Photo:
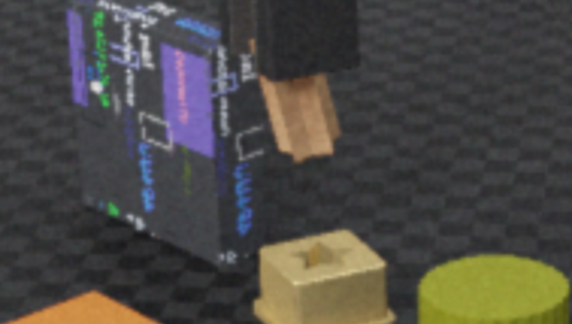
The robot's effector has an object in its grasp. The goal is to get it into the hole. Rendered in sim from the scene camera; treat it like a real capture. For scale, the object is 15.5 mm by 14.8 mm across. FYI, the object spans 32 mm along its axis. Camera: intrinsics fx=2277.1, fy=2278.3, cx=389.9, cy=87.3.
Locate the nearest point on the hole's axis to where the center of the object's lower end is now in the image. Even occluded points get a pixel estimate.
[318, 151]

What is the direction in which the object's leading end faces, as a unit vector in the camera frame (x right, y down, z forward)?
[0.22, 0.88, 0.42]

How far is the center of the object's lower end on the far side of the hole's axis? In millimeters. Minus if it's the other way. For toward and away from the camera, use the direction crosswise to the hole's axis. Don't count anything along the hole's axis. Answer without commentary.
1.3

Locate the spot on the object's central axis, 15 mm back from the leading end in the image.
[297, 96]

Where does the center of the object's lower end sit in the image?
[312, 149]

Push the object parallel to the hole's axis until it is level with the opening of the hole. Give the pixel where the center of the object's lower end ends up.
[316, 253]

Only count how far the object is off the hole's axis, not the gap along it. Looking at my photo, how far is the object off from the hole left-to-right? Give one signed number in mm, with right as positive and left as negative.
-1.5 mm

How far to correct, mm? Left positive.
-1.5 mm

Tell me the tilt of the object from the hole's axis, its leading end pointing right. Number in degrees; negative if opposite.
11.7

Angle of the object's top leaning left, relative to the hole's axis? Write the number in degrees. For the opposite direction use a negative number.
11.7

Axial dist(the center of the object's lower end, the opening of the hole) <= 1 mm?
No

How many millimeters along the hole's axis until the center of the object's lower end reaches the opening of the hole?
28.1 mm

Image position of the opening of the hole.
[322, 255]

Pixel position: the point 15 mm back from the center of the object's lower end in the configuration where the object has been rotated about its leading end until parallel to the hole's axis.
[310, 92]
